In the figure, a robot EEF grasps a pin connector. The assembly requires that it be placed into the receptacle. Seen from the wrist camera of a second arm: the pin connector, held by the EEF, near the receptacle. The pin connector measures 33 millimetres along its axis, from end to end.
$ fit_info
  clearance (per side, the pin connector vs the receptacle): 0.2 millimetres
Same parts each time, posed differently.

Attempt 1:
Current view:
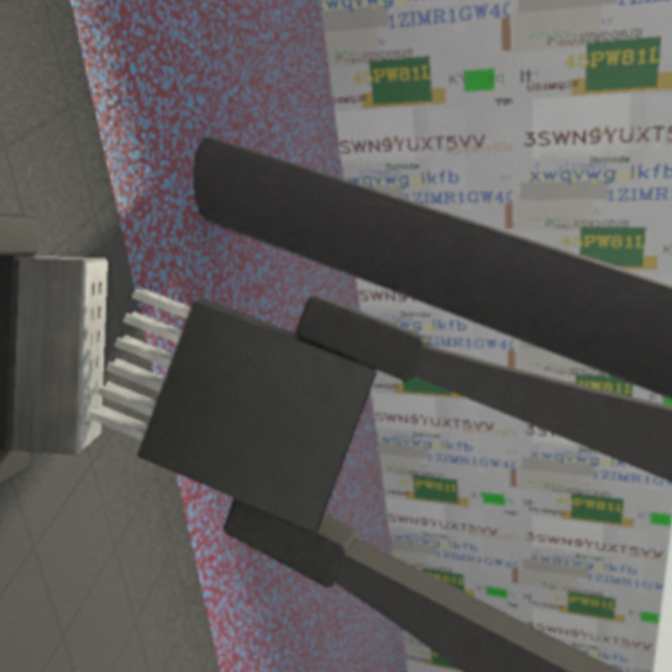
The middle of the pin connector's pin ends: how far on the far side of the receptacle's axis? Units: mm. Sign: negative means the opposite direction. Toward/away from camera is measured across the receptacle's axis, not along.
0

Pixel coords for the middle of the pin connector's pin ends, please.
(115, 352)

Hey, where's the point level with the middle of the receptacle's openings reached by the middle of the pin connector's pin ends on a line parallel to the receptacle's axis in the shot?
(93, 351)

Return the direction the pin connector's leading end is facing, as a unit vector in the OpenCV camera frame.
[-0.93, -0.34, 0.16]

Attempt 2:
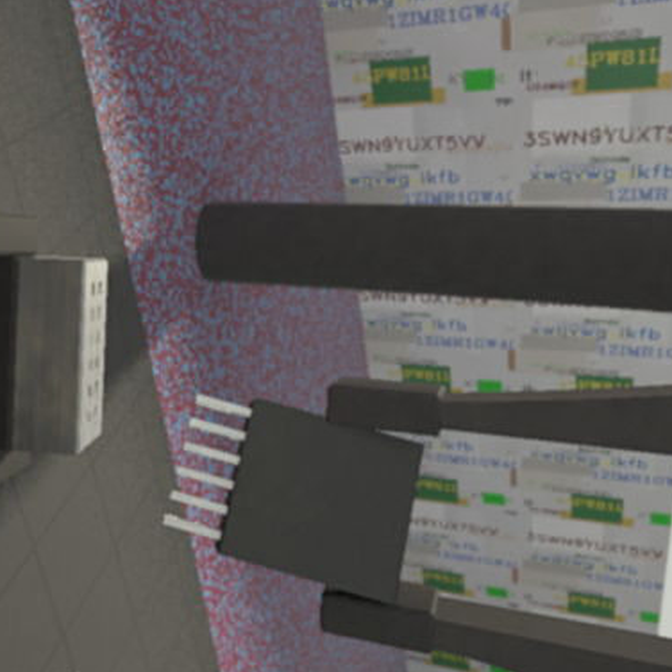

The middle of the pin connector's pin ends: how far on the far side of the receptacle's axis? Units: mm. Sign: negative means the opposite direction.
+11

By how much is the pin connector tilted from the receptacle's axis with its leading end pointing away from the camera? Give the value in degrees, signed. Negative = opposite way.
-9

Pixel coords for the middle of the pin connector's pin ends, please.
(180, 457)

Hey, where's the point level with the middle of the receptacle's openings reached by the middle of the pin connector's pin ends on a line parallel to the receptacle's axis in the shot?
(104, 452)

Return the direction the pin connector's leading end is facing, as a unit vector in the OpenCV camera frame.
[-0.96, -0.26, 0.04]

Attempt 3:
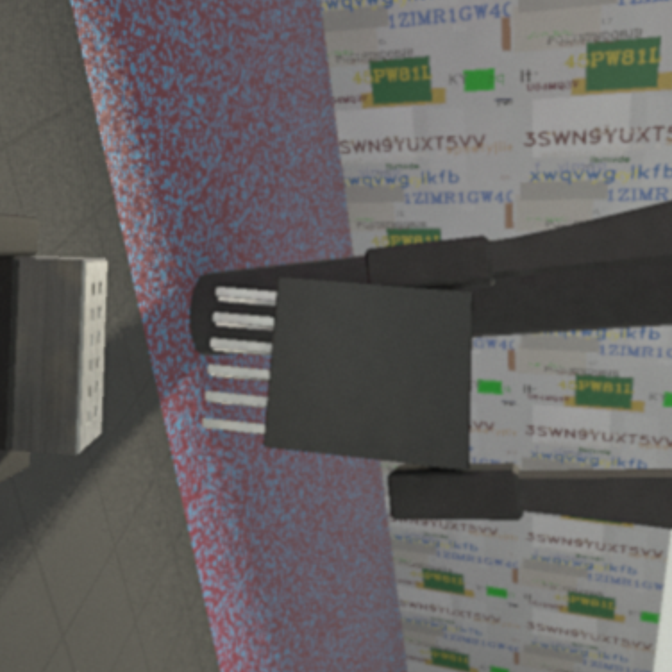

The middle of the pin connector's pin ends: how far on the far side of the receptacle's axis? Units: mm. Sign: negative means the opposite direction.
0

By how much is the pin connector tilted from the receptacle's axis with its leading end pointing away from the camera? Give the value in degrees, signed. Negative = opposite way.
0

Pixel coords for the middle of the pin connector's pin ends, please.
(211, 357)

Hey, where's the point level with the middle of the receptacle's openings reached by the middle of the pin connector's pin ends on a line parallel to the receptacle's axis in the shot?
(94, 351)

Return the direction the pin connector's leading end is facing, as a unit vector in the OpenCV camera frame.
[-0.99, -0.07, 0.15]

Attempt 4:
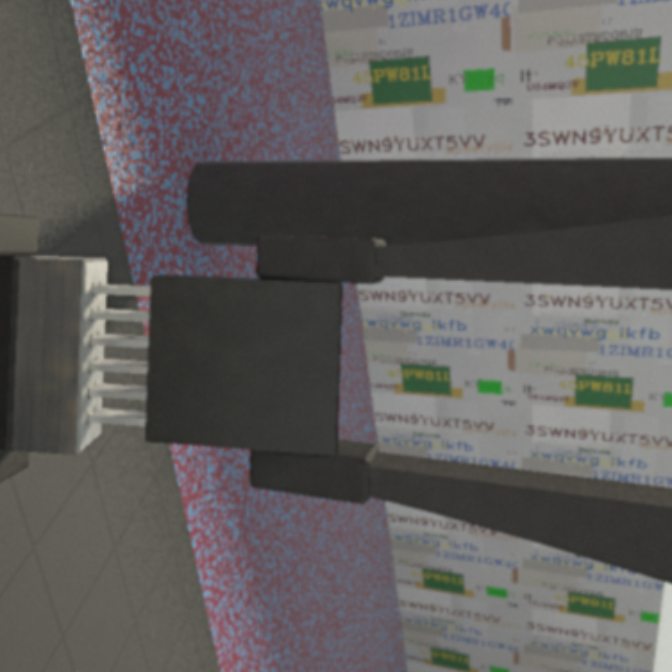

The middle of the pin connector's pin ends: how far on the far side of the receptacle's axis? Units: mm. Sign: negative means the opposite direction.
0

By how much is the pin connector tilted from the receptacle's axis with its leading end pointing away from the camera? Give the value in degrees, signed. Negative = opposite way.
0

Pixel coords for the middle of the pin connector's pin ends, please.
(95, 351)

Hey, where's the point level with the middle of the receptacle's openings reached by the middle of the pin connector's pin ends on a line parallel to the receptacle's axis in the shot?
(94, 351)

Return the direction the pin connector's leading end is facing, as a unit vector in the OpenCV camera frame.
[-0.99, -0.03, 0.14]

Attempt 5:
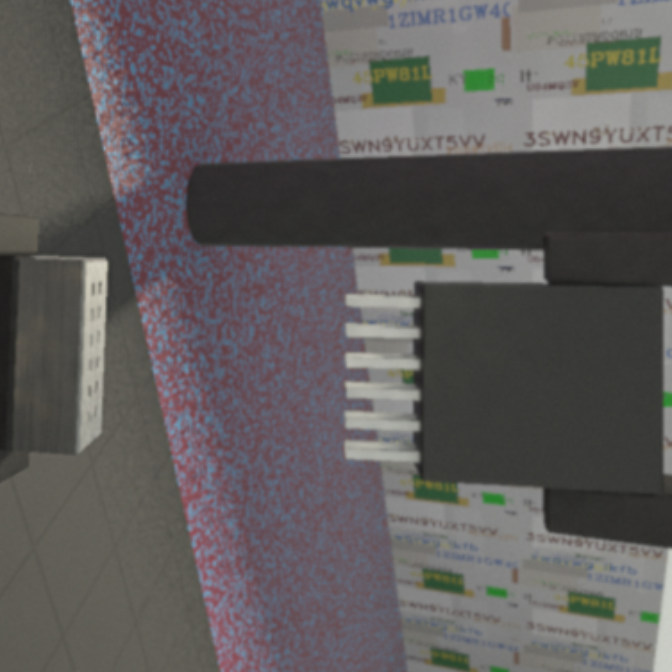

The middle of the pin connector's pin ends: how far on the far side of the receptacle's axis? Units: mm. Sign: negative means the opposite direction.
-12

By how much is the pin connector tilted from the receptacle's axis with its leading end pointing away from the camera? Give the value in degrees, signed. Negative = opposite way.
+1

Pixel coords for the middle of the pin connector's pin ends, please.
(345, 374)

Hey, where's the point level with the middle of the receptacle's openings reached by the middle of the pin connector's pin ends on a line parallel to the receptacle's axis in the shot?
(68, 359)

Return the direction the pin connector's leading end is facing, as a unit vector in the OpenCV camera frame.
[-0.99, -0.01, 0.15]

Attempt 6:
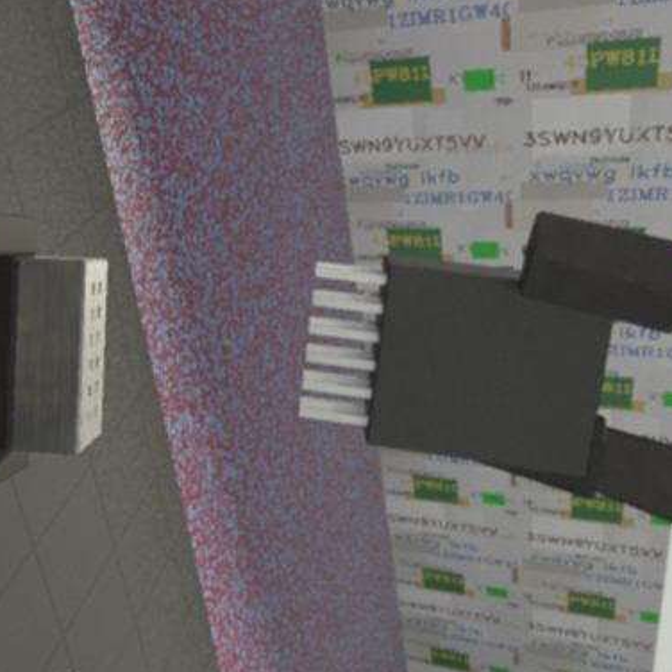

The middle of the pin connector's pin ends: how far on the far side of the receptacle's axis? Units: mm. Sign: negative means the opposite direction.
-9

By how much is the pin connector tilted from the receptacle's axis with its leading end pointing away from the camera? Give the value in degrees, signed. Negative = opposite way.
-1

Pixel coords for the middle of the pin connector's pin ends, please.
(308, 338)

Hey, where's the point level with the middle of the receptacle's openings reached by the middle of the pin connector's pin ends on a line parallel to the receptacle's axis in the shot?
(78, 326)

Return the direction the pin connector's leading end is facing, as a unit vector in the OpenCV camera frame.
[-0.98, -0.11, 0.14]

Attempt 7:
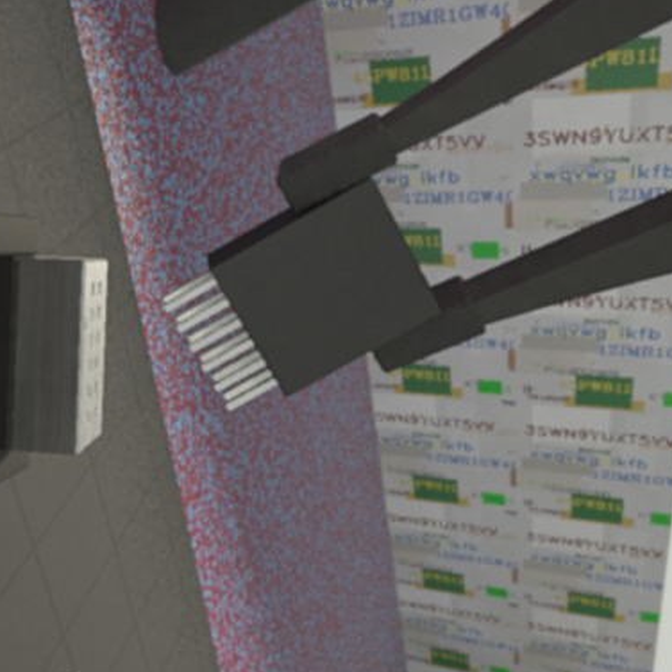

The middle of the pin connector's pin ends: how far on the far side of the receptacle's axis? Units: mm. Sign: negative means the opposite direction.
+6

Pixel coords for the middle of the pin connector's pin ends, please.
(196, 353)

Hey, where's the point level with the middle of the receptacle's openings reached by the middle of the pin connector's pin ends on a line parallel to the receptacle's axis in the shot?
(105, 348)

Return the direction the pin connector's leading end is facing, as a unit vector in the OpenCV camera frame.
[-0.86, 0.50, 0.08]

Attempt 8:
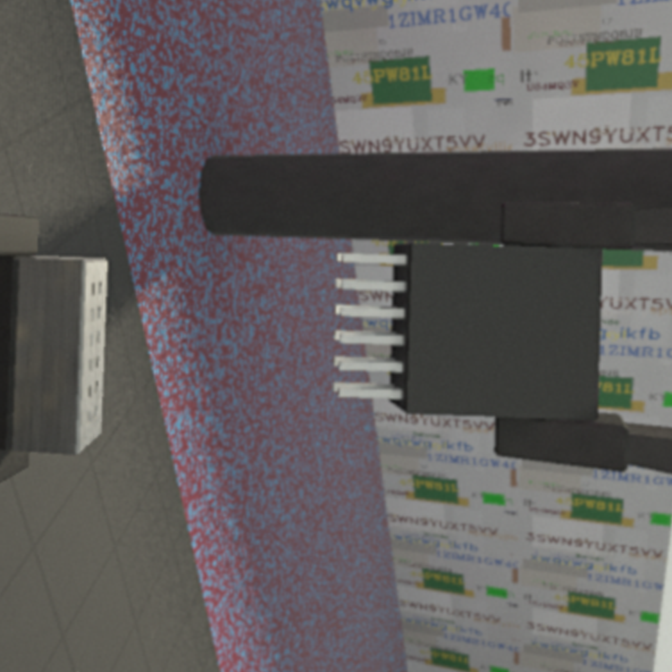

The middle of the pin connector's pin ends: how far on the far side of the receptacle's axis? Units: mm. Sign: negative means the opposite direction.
-1

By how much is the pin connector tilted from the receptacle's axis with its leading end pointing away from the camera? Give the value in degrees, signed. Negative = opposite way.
-9

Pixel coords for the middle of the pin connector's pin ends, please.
(337, 323)

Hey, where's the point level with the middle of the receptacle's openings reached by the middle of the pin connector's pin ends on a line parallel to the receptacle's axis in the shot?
(95, 312)

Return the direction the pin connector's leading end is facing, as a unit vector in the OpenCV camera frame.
[-1.00, -0.03, -0.02]
